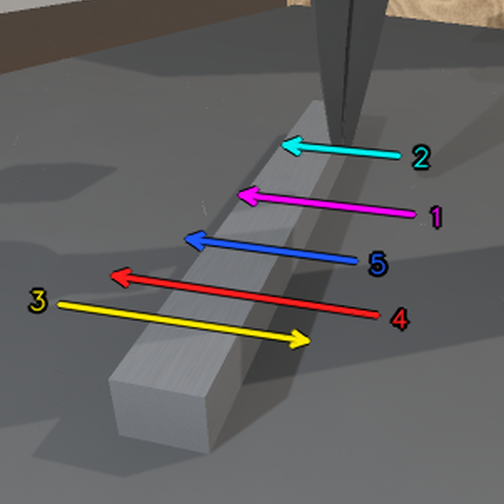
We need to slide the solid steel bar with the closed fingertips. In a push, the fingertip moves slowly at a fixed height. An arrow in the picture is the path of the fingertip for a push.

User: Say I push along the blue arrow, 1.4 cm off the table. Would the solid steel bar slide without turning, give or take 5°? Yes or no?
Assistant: No
